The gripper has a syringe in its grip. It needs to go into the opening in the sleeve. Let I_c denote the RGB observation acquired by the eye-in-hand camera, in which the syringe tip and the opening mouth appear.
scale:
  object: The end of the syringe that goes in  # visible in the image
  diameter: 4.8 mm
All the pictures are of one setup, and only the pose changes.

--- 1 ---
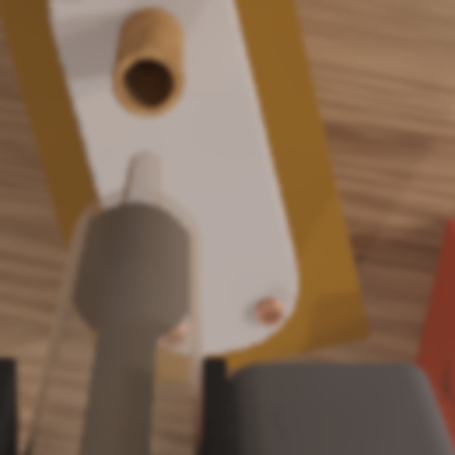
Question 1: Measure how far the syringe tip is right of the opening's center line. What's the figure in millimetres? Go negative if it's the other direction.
+0.4
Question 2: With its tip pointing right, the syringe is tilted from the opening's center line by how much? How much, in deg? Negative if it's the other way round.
+1
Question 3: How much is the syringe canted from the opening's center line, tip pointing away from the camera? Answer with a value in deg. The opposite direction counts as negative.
0

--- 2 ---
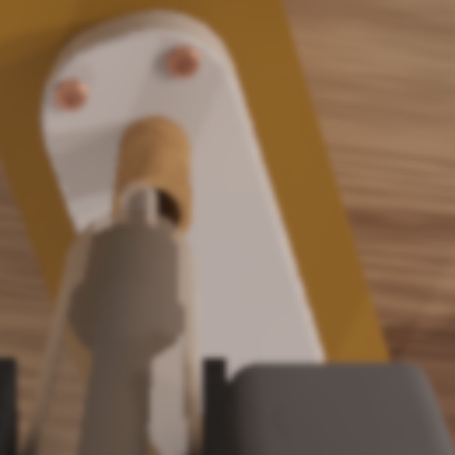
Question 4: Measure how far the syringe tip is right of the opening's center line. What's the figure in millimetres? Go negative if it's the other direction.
-1.6
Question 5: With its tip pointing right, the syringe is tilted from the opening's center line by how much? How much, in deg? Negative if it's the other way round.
+1
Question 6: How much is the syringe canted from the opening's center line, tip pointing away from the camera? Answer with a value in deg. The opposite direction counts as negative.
+4
